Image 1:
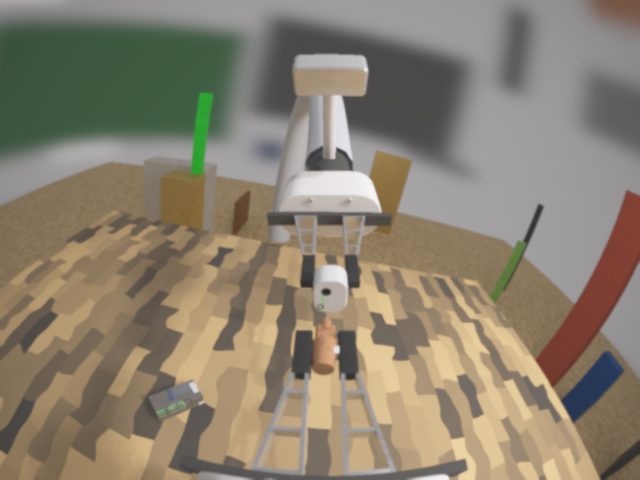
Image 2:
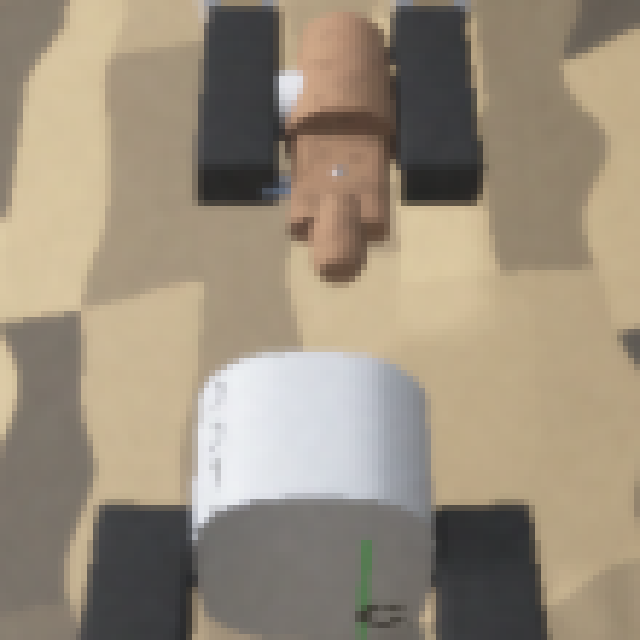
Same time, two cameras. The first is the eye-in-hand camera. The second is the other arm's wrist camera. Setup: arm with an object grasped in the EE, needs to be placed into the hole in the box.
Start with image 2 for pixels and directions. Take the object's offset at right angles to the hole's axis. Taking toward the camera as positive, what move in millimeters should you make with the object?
4 mm
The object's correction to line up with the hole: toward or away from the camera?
Toward
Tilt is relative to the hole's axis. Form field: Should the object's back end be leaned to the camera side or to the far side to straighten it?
The back end should be leaned 2° to the far side.
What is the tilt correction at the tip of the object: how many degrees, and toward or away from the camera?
2° toward the camera
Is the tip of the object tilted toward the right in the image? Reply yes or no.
no
